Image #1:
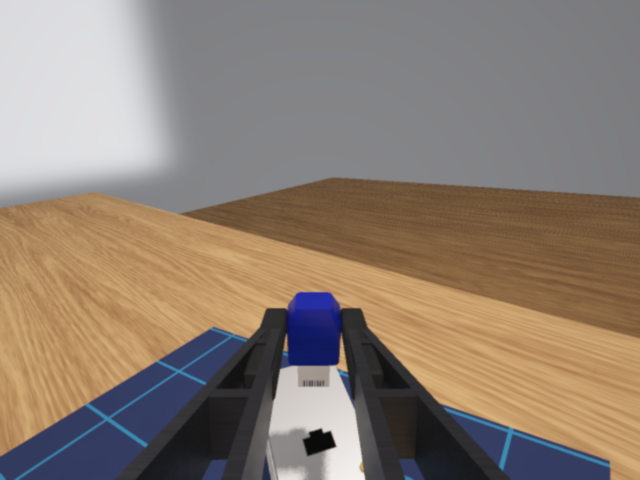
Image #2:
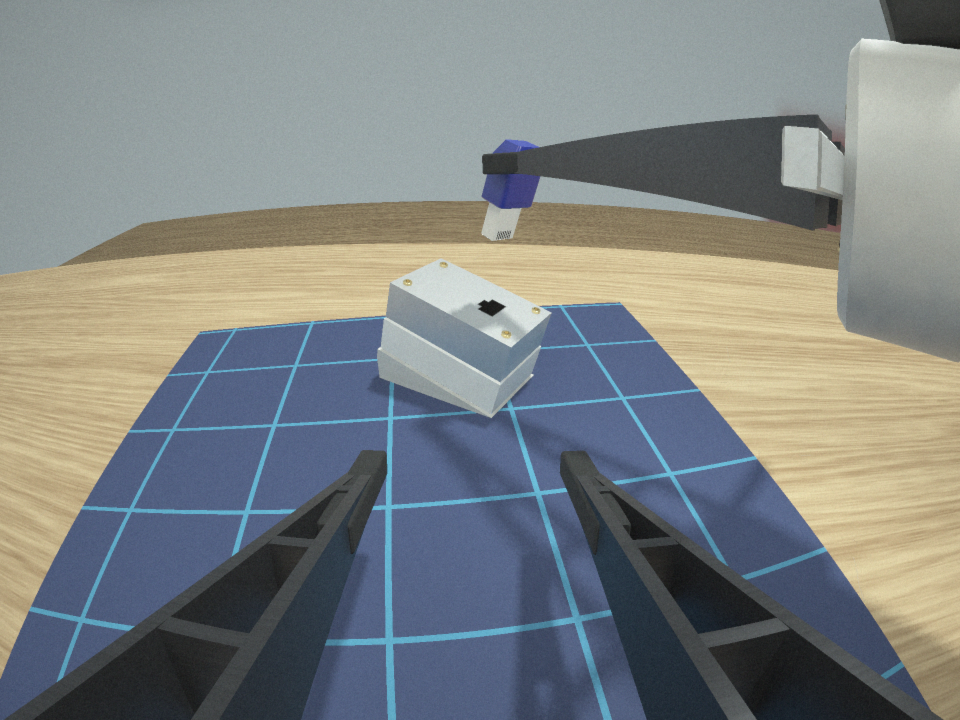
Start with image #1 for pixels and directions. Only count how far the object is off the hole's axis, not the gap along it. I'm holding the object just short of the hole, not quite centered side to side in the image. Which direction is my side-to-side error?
Leftward.
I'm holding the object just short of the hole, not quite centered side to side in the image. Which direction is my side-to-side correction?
Rightward.
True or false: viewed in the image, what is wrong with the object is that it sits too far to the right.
False
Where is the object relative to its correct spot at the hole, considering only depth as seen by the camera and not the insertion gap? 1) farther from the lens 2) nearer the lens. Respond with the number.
1
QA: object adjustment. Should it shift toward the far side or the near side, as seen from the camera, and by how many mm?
Near side, 6 mm
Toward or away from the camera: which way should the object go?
Toward the camera
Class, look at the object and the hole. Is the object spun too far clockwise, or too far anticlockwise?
clockwise
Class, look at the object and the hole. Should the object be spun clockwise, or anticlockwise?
anticlockwise
